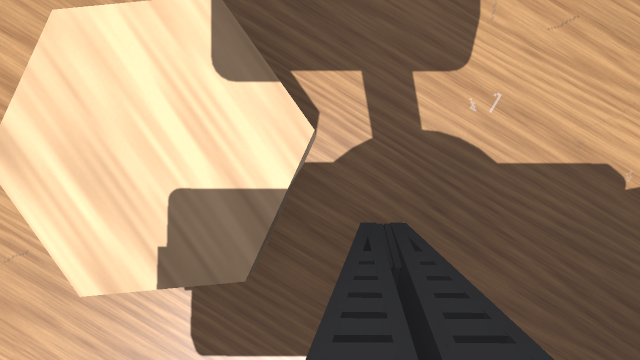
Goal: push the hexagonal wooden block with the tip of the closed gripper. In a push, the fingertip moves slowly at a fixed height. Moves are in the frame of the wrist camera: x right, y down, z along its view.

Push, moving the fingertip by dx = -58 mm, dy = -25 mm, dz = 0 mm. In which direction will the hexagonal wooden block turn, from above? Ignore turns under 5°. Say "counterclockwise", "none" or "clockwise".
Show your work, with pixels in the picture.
The push goes from (381, 240) to (180, 153).
In the picture, it goes mostly left.
The center of mass is at (163, 148).
The push's line passes through the center of mass.
Pushing left, through the center of mass, slides it with almost no turn.
Answer: none
